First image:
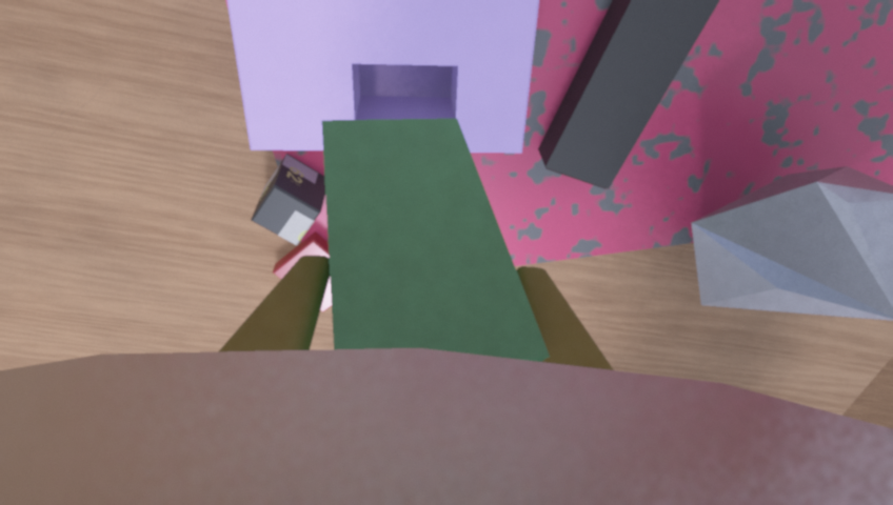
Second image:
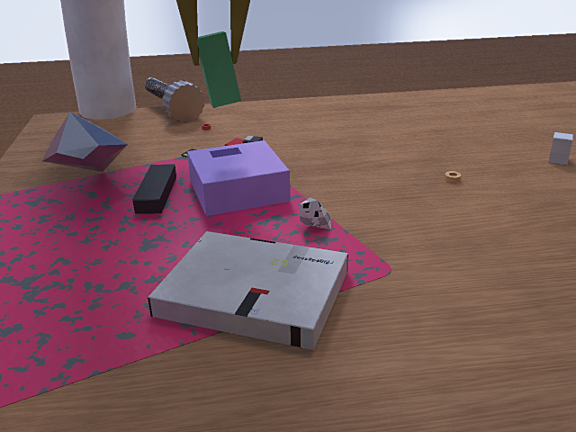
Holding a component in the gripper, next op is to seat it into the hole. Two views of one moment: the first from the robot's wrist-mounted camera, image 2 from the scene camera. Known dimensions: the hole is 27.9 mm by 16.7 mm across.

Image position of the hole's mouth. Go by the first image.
[405, 95]

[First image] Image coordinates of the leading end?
[389, 151]

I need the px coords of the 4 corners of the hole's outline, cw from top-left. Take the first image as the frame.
[351, 63], [458, 65], [455, 125], [354, 124]

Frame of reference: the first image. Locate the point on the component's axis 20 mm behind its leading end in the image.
[402, 212]

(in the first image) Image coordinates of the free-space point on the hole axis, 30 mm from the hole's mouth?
[404, 141]

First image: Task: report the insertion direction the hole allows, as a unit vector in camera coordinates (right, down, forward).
[-0.05, -0.56, 0.83]

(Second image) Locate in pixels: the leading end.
[226, 103]

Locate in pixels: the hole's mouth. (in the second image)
[225, 152]

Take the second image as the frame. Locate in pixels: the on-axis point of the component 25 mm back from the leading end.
[219, 75]

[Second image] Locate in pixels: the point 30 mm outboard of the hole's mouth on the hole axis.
[223, 122]

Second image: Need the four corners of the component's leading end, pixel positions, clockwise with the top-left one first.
[210, 105], [238, 98], [241, 101], [213, 108]

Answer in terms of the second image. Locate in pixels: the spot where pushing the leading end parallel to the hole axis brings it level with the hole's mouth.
[229, 154]

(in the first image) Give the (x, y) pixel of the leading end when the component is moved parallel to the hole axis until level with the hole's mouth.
[395, 72]

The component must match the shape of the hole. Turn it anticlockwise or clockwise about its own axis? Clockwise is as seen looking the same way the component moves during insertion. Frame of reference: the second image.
Anticlockwise

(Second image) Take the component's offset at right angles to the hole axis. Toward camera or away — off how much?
5.7 mm toward the camera.

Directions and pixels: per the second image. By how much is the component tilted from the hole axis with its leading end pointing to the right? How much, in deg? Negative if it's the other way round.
+8.9

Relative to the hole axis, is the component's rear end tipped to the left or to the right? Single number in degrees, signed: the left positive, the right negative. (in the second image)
+8.9

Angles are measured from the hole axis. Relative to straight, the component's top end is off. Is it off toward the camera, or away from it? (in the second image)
away

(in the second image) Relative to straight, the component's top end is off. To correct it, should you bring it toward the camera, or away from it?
toward

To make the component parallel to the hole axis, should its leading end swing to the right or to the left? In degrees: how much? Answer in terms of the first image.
8.0° right

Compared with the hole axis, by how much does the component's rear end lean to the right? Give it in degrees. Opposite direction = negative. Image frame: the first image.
+8.0
